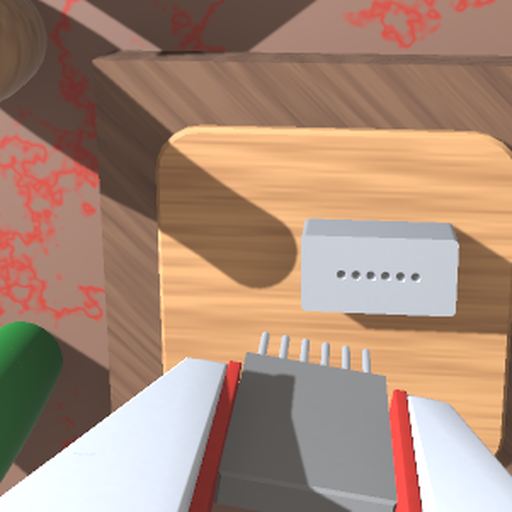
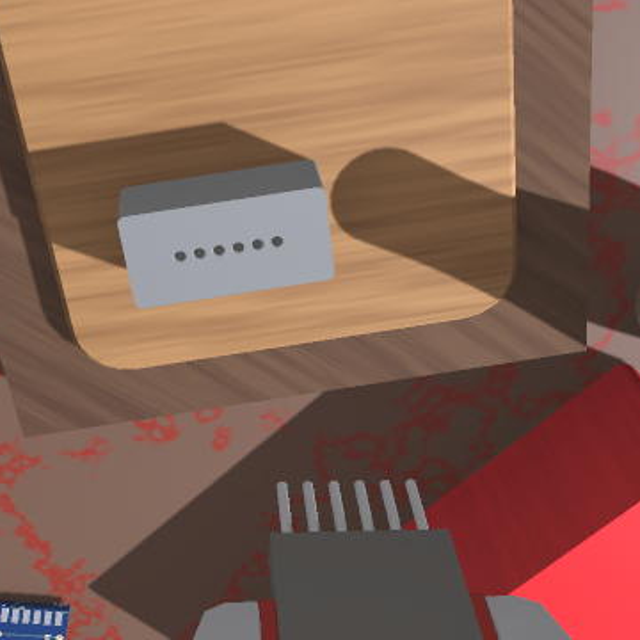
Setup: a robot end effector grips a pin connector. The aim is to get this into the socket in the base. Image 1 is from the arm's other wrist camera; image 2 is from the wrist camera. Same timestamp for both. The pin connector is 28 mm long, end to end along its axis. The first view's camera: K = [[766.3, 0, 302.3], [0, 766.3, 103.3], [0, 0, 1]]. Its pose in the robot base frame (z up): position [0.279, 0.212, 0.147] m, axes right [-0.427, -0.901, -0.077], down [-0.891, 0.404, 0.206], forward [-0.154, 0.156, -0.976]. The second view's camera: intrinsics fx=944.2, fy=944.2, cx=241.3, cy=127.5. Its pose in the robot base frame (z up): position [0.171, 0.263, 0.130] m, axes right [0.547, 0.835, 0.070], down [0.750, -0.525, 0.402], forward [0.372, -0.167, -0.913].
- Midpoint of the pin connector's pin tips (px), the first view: (315, 343)
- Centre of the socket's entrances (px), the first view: (378, 276)
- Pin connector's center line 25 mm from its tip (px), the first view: (306, 482)
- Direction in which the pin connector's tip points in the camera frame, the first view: [0.05, -0.21, 0.98]
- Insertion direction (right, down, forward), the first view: [0.08, -0.21, 0.98]
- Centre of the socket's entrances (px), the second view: (228, 249)
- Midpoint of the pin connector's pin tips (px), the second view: (346, 484)
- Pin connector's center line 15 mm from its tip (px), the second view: (372, 617)
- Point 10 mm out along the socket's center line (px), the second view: (233, 292)
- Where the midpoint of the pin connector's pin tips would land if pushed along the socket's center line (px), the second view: (300, 283)
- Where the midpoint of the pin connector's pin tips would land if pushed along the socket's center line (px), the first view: (328, 236)
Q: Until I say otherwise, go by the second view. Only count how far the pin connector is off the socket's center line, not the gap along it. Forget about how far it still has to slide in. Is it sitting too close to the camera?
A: No
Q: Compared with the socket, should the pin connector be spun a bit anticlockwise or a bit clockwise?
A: anticlockwise
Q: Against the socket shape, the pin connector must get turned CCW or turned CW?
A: CCW
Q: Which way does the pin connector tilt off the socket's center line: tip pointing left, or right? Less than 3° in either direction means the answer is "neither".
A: neither
